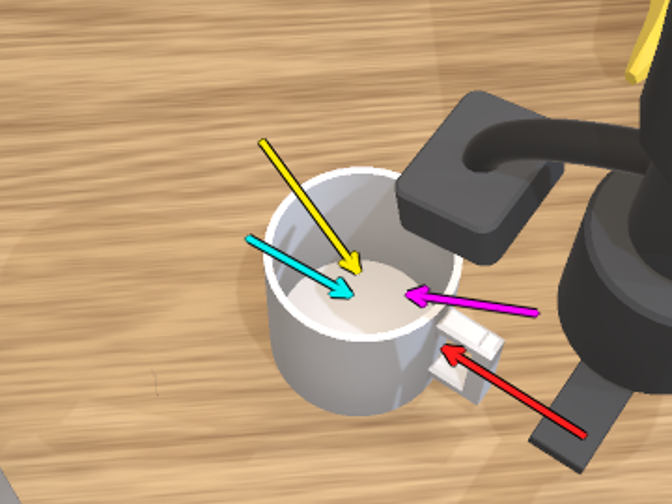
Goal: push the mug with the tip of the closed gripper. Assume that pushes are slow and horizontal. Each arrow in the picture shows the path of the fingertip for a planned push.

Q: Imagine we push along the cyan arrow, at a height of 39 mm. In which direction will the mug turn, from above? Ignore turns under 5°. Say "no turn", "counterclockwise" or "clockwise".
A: no turn
